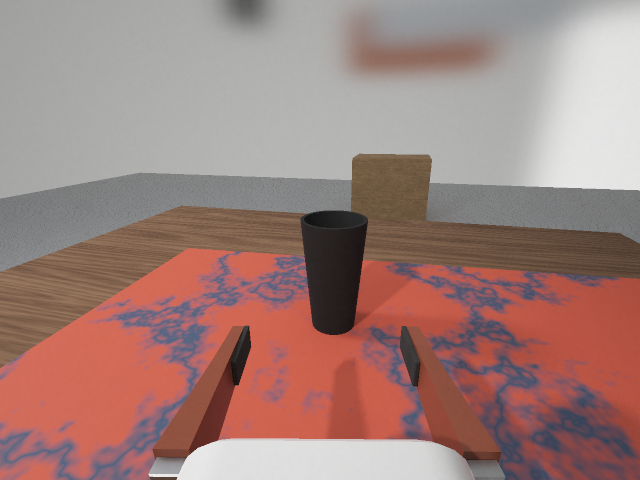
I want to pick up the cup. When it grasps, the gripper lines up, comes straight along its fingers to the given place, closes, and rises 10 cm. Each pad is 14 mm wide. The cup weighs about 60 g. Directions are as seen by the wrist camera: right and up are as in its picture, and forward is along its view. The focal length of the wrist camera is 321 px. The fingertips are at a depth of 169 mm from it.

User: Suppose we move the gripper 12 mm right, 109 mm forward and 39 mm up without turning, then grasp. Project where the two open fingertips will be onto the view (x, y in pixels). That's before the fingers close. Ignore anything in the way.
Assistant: [291, 253] and [382, 253]

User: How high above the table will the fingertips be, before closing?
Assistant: 89 mm

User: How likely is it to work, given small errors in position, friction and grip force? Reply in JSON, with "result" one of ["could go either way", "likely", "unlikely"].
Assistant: {"result": "unlikely"}

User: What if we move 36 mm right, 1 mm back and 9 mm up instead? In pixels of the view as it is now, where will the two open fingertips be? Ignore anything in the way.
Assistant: [318, 319] and [469, 320]
